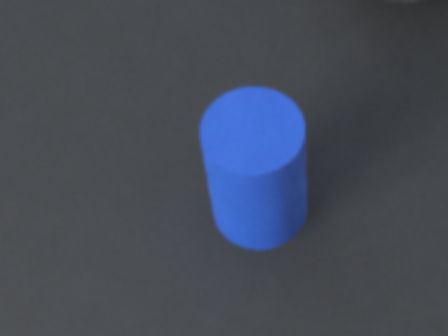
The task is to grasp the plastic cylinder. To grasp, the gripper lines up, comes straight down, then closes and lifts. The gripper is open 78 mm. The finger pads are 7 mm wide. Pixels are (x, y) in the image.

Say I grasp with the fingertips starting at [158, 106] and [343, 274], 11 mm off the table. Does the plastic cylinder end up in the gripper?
Yes.
